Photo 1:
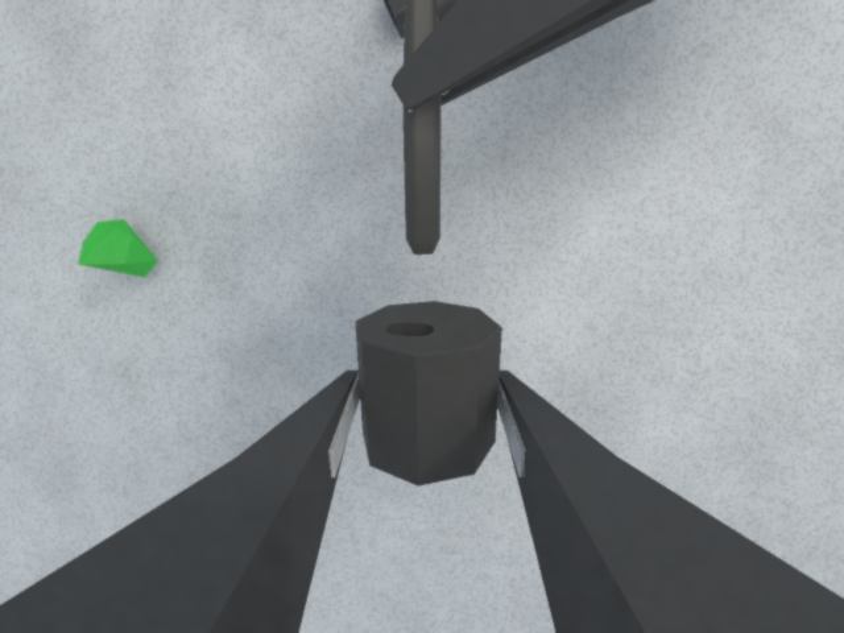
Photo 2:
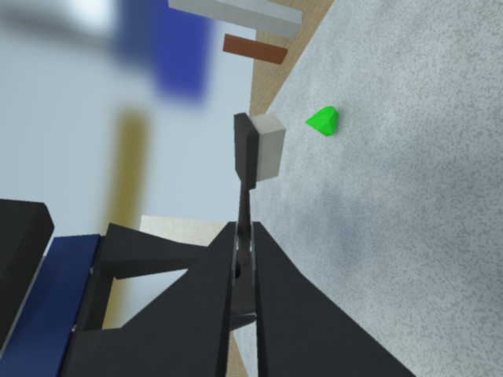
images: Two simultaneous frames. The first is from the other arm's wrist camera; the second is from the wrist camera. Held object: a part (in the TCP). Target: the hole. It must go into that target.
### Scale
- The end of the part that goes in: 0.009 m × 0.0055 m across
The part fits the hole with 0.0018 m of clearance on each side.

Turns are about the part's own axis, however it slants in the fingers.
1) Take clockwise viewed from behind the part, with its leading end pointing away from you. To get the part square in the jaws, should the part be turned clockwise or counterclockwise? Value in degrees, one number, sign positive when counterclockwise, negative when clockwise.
-21.1

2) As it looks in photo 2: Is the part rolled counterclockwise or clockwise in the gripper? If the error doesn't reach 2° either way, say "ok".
counterclockwise

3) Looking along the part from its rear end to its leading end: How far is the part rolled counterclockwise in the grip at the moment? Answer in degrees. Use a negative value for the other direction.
+21.1
